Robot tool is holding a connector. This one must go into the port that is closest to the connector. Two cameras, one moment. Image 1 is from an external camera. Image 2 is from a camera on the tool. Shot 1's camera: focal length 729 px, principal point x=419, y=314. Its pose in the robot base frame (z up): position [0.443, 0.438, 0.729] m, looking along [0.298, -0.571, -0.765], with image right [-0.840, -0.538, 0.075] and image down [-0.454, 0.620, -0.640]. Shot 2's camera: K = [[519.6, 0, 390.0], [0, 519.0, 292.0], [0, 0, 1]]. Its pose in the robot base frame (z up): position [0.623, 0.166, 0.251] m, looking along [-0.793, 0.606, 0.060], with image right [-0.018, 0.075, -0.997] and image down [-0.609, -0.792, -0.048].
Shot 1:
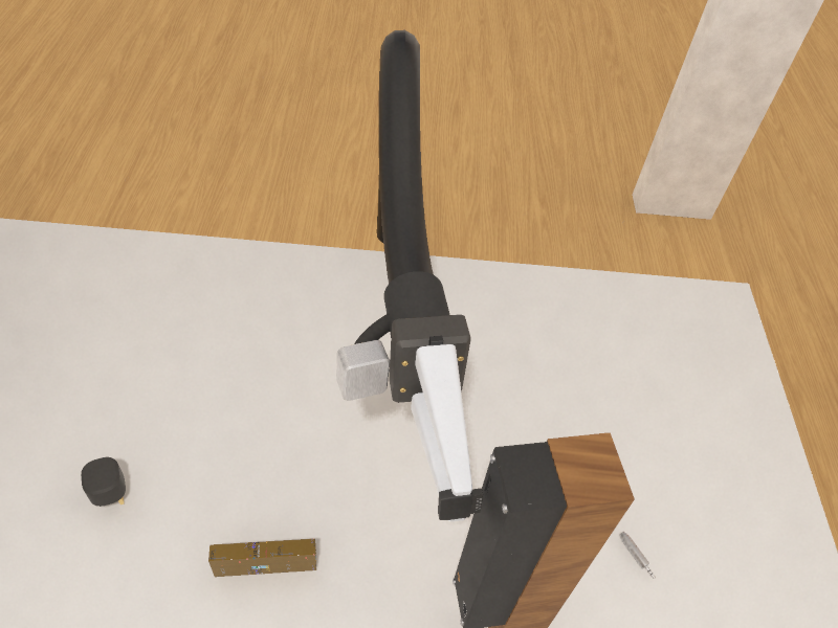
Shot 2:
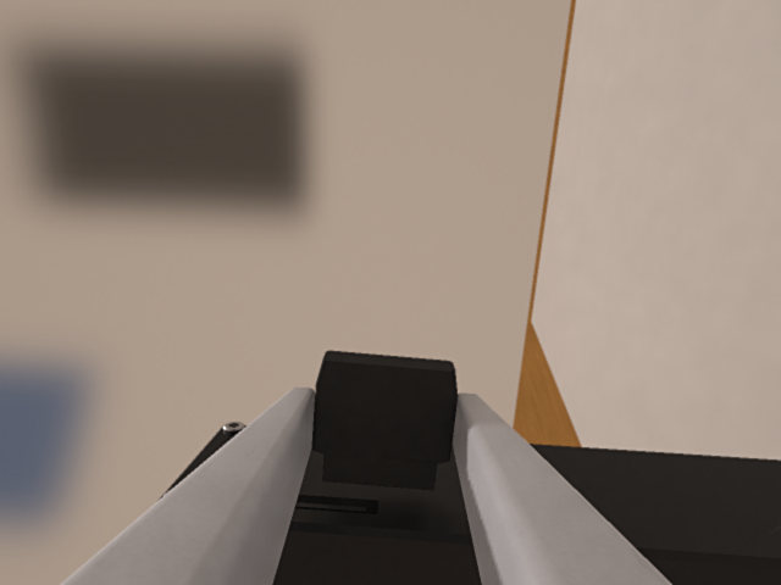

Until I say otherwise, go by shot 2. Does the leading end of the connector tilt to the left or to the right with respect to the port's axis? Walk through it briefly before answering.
Leading end at x=378, y=480
20 mm back along its center line: x=385, y=400
If it were straight, that would be at x=381, y=400
The difference has a component of 4.6 px to the right
At about 4.39 px/mm, that's 4.6 / 4.39 = 1.0 mm
Its tail end leans asin(1.0 / 20) = 3° that way, so its leading end points to the left
=> Left
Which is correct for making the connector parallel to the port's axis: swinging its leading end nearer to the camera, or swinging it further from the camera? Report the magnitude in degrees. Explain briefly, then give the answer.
If it were straight, the connector would be seen about 59° from end-on
It's seen about 59° from end-on
Its tail end leans 59 - 59 = 0°
=> 0°
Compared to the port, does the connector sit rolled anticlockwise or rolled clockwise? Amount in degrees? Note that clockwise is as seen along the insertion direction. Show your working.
Across its leading end, its midline runs from x=323, y=476 to x=433, y=485
Matched to the port, that would run from x=323, y=474 to x=433, y=487
So it's rolled about 4° anticlockwise
=> Anticlockwise, 4°
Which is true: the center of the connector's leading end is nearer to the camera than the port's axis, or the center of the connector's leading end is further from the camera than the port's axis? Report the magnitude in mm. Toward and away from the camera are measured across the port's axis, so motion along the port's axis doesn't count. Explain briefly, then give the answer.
Shot 2: leading end at x=378, y=480, port at x=320, y=503
Shot 1: leading end at x=481, y=500, port at x=487, y=485
Let g be the gap along the axis, d the offset away from shot 2's camera, and s the offset to the right in shot 2
s ≈ 13.1 mm
In shot 2 it looks 4.4 mm out along the axis: 0.84 g + 0.55 d - 0.03 s = 4.4
In shot 1 it looks 9.6 mm across the axis (down is positive): 0.84 d + 0.54 s = 9.6
Solving: g = 3.7 mm, d = 3.0 mm
=> Further, 3.0 mm
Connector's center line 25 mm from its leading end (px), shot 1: x=445, y=505
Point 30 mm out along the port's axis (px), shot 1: x=445, y=490
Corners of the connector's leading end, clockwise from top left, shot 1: x=481, y=487, x=483, y=494, x=480, y=512, x=478, y=506
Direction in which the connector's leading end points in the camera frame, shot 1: [0.99, -0.11, 0.12]
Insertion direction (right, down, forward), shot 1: [0.99, -0.07, 0.16]
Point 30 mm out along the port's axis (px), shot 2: x=322, y=378
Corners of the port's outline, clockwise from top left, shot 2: x=267, y=492, x=379, y=500, x=377, y=514, x=260, y=505
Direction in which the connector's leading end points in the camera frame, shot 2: [-0.09, 0.98, 0.19]
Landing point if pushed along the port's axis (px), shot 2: x=377, y=495
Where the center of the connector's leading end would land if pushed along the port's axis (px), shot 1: x=486, y=499
